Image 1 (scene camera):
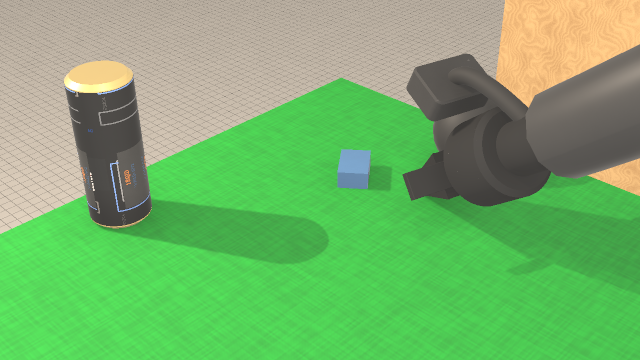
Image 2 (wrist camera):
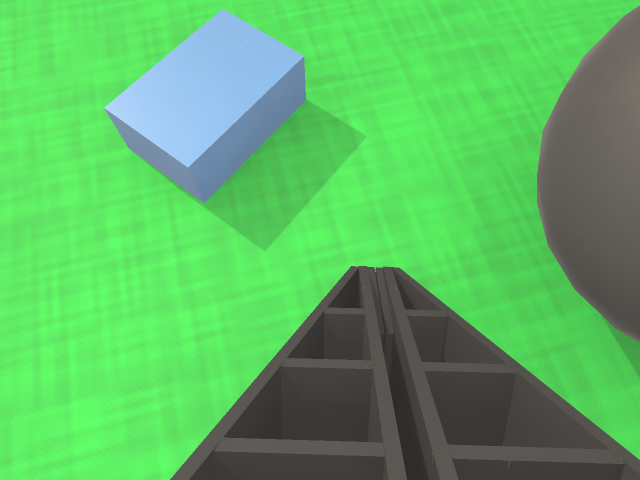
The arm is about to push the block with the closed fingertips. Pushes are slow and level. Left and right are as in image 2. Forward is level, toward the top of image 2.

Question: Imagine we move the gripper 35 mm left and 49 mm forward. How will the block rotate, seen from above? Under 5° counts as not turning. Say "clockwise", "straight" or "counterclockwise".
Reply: straight

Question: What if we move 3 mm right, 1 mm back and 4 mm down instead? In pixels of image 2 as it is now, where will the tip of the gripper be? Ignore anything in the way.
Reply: (383, 312)
